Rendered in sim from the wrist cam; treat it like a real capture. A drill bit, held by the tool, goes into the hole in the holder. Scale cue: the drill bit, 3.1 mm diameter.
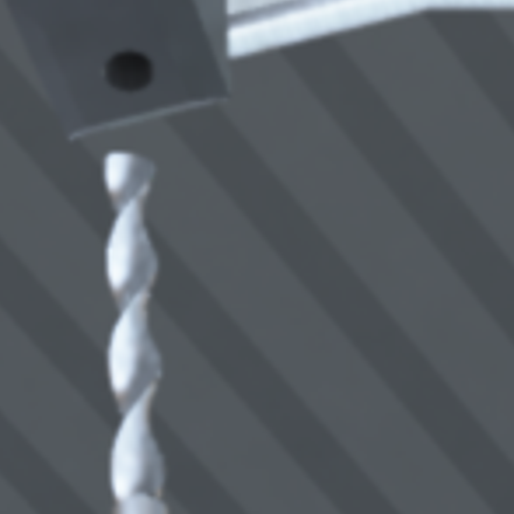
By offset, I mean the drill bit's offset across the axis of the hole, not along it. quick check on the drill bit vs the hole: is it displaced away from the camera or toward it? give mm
away from the camera, 2 mm
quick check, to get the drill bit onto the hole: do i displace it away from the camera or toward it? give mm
toward the camera, 2 mm
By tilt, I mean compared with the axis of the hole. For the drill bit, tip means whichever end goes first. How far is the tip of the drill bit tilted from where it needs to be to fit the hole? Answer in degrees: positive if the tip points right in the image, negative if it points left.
-2°
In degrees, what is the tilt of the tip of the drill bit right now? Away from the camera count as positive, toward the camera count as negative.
-7°
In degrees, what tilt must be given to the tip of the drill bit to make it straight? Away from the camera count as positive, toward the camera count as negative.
+7°
